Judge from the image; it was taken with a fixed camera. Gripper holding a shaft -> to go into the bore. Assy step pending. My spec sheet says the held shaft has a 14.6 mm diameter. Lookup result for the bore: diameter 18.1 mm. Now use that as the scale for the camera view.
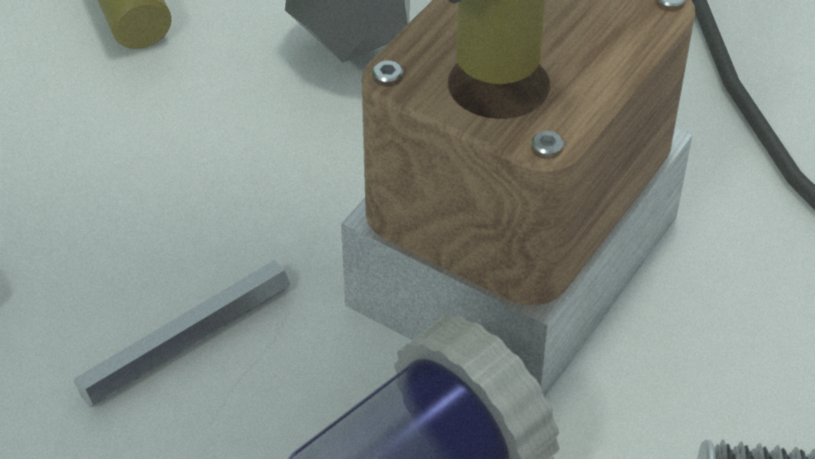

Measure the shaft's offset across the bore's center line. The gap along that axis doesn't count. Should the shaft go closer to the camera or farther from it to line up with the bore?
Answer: Closer

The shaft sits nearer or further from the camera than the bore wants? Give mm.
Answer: Further, 0.8 mm.

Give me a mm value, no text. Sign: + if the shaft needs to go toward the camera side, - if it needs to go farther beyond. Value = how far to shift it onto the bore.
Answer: 0.8
